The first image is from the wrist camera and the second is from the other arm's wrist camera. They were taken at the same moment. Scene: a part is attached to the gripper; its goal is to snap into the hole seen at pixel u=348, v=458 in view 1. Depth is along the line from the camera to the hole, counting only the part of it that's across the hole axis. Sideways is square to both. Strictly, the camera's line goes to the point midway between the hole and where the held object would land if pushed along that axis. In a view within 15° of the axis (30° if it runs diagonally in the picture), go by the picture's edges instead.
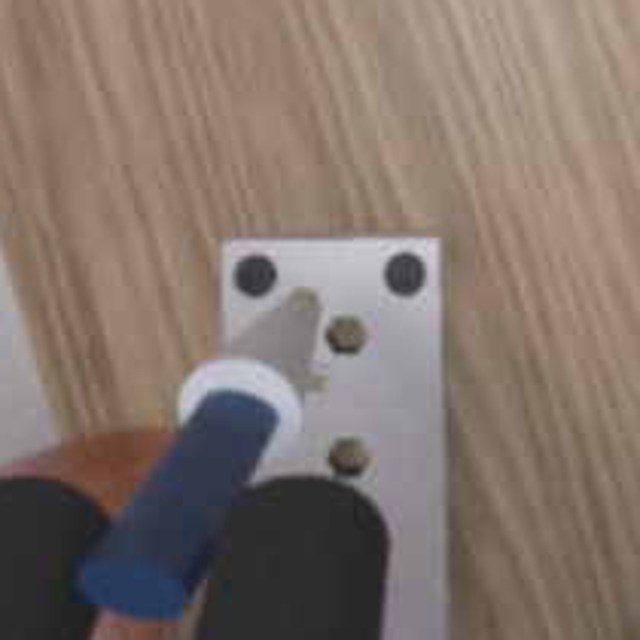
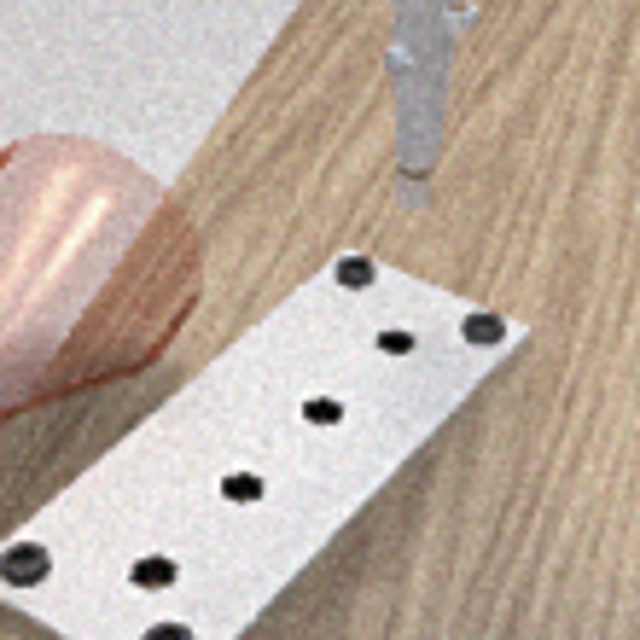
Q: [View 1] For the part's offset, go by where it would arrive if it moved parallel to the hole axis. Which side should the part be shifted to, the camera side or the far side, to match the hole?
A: The far side, 23.4 mm.

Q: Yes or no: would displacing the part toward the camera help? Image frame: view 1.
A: No

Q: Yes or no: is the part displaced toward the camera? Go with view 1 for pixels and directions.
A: Yes

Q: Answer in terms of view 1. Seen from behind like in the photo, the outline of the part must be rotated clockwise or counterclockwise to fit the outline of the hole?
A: counterclockwise

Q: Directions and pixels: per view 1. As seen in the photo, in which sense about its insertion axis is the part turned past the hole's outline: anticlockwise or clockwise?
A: clockwise

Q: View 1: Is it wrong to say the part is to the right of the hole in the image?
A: Yes

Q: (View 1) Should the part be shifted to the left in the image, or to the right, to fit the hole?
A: It should be shifted to the right.

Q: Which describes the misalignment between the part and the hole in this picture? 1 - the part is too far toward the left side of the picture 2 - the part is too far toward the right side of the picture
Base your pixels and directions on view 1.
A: 1
